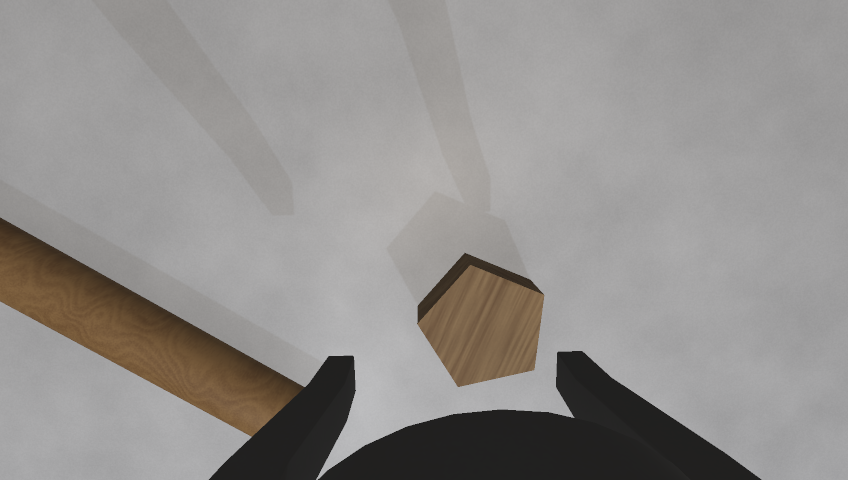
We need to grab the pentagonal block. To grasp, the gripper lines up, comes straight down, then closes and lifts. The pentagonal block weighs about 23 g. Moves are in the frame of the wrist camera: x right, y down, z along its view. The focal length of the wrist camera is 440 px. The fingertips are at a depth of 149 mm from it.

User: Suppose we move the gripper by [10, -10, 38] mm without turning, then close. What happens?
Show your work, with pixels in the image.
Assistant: Open fingertips: [393, 323] and [554, 320]
Their height above the table: 8 mm
Way in: clear.
The fingers overlap it by 14 mm from their tips.
Width at the pads: 47 mm
Once gripped, the pads press on it head-on.
Weight: about 23 g
Center of mass: [481, 318], 3 mm horizontally from the middle of where it's gripped
The pads can hold that.
Answer: It's held firmly, and lifts cleanly.

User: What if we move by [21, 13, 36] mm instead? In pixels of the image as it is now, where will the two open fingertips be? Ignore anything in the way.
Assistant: [417, 378] and [580, 375]

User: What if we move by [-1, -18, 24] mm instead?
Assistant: [362, 310] and [536, 307]

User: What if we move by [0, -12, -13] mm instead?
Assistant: [348, 347] and [568, 342]

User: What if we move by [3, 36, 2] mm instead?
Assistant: [364, 477] and [562, 474]

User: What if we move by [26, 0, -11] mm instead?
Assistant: [432, 384] and [650, 380]

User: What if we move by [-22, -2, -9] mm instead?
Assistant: [280, 377] and [495, 373]
